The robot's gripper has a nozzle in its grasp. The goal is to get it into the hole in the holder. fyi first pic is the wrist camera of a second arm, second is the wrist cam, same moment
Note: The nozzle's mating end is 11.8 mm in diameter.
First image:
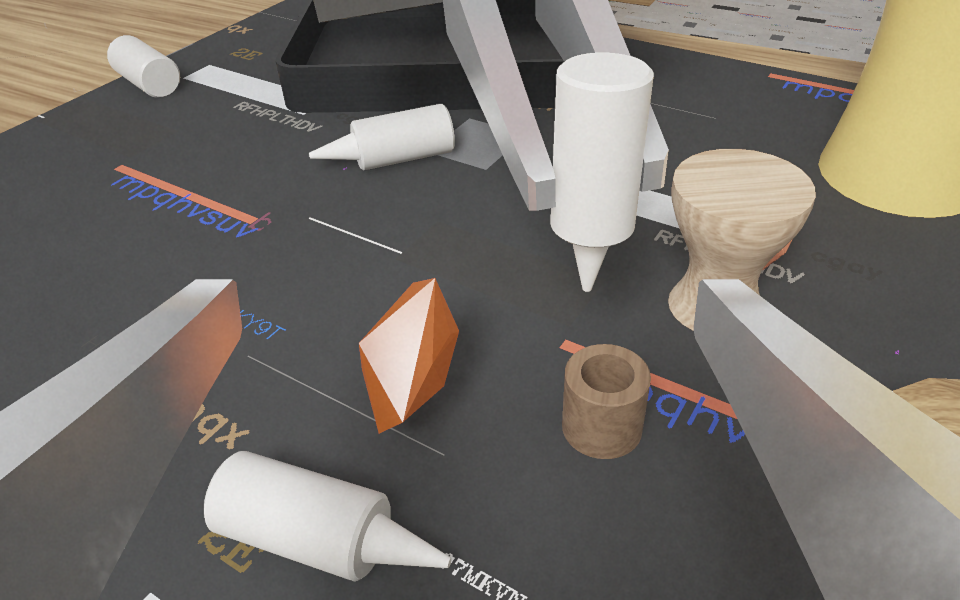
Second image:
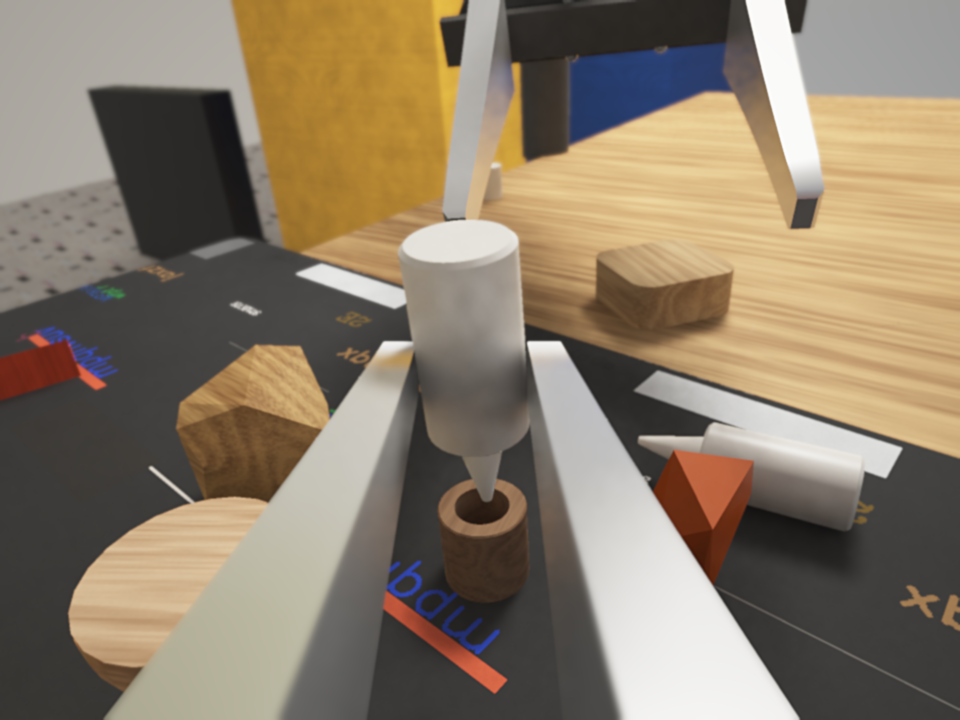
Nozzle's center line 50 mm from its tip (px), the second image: (463, 295)
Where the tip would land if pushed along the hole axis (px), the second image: (491, 552)
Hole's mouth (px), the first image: (607, 373)
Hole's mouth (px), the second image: (481, 505)
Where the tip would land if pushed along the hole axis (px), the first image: (583, 332)
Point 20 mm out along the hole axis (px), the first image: (613, 317)

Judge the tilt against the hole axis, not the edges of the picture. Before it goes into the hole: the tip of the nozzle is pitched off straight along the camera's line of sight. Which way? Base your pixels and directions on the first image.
Toward the lens
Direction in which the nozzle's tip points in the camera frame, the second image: [0.09, 0.85, 0.52]
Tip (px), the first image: (586, 288)
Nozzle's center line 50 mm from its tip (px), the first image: (601, 114)
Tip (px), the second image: (487, 498)
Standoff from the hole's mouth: 1.63 cm

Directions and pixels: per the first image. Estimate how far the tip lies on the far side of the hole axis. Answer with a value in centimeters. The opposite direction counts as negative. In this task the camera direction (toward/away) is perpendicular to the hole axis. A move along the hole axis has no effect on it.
+1.47

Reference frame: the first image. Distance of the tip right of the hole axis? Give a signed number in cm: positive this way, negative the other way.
-0.74

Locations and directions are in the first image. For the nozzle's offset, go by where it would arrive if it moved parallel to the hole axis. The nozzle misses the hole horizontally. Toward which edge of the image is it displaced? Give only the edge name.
left

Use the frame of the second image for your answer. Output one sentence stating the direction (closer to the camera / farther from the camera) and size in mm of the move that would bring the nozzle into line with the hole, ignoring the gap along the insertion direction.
Move it 16.4 mm farther from the camera.
